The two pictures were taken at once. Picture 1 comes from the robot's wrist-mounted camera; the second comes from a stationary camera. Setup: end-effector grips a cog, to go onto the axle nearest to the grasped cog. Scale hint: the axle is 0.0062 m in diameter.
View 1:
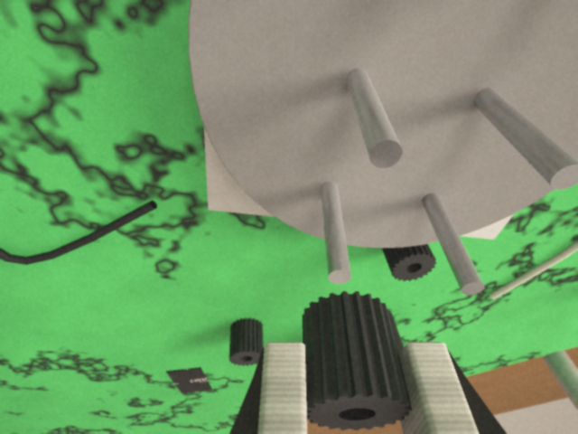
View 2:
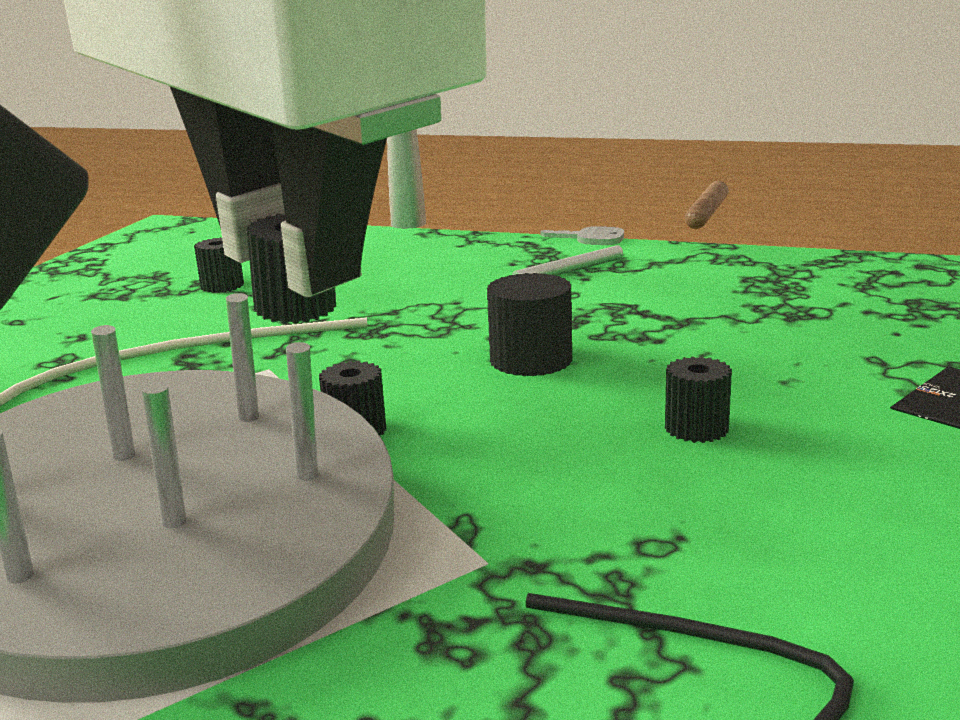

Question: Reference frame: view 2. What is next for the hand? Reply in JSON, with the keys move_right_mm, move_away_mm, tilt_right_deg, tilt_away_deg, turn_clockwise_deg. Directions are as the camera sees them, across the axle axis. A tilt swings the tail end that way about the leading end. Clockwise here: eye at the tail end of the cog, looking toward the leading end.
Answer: {"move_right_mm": -0.1, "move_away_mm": -0.2, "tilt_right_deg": 0, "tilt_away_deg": 0, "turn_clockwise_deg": 0}
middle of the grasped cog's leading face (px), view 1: [344, 315]
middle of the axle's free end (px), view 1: [339, 277]
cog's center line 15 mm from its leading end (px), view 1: [352, 379]
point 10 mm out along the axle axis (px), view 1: [343, 309]
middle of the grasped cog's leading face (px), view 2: [295, 306]
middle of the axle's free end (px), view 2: [297, 347]
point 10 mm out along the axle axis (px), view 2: [295, 312]
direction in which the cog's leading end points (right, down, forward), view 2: [-0.01, 0.89, 0.46]
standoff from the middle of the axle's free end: 12 mm
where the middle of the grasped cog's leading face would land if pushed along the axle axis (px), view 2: [298, 347]
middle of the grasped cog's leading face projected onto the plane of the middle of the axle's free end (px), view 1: [340, 277]
